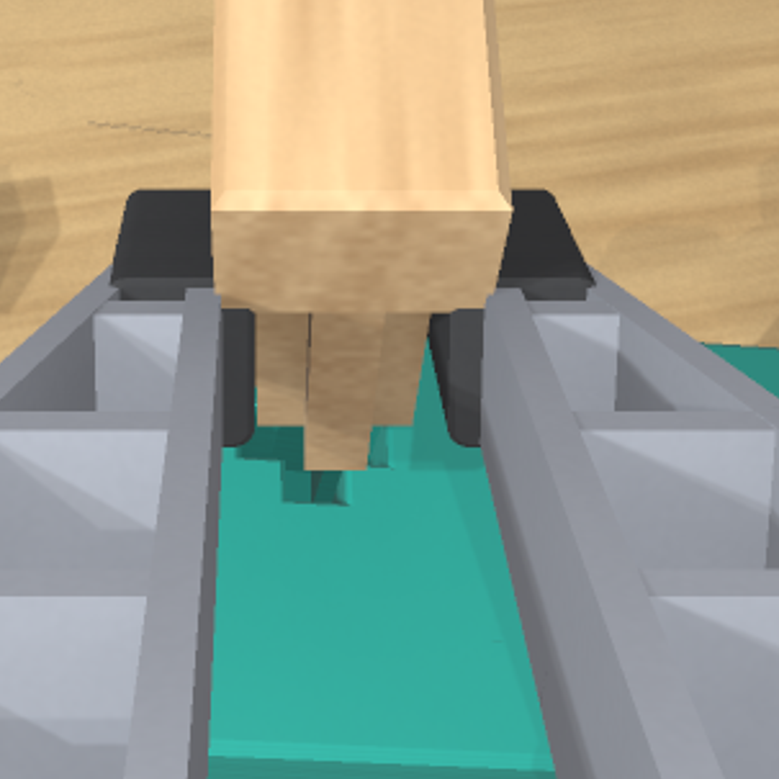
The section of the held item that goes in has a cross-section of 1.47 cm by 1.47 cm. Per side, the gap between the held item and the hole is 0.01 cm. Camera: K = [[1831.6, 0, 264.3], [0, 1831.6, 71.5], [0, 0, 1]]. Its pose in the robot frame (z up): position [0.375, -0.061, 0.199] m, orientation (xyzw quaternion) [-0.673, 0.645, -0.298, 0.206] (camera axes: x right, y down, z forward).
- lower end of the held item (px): [333, 401]
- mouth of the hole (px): [315, 432]
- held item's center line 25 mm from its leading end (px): [342, 280]
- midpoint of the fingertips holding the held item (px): [340, 262]
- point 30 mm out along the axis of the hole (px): [367, 258]
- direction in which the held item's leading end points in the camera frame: [0.00, 0.56, 0.83]
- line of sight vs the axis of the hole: 32°
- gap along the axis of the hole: 10 mm
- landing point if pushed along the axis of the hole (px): [317, 452]

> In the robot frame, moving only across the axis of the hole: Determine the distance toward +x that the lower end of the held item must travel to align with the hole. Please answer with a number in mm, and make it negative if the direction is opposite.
2

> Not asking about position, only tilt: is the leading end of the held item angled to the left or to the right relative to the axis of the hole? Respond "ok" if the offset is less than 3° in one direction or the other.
right

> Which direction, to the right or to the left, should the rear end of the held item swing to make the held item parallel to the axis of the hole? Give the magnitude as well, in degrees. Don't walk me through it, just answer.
5° right

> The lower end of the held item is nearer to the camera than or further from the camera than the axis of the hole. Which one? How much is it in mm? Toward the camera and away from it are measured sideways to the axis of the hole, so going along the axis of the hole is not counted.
2 mm nearer

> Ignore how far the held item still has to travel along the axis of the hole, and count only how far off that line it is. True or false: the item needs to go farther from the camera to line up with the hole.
True

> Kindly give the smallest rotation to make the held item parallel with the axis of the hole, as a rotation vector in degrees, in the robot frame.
[8, 8, 0]

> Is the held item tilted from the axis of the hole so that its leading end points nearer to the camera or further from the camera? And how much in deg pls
10° further

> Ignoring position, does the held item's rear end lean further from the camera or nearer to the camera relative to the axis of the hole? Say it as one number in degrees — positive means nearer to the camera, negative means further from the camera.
10

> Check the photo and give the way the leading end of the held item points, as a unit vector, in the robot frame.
[0.13, -0.14, -0.98]
